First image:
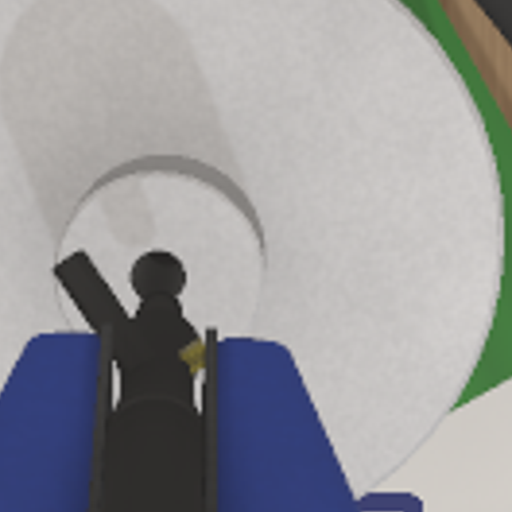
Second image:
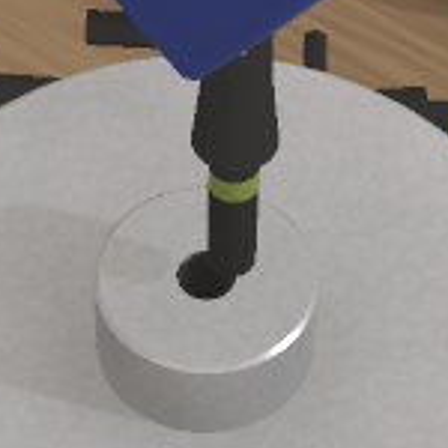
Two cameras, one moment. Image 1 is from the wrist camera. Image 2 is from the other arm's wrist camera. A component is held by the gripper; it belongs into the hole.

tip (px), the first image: x=159, y=312
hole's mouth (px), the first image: x=158, y=277
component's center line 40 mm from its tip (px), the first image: x=154, y=451
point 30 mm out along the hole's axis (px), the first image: x=128, y=378
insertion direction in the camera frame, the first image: [0.06, -0.14, 0.99]
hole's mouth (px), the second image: x=206, y=275
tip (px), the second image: x=231, y=259
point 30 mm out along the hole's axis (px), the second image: x=211, y=38
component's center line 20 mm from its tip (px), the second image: x=236, y=88
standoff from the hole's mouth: 0.38 cm
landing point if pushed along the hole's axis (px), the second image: x=230, y=286
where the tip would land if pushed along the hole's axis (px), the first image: x=162, y=301
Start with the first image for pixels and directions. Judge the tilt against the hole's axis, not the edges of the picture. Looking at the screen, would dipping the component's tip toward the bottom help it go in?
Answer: No
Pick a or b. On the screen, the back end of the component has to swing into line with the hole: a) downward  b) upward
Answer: a
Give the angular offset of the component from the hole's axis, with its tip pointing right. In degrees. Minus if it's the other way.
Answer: -3
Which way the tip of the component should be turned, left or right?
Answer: It should be turned to the right.
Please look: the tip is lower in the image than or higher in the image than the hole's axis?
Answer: lower
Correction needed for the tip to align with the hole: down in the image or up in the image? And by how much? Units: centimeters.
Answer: up, 0.22 cm
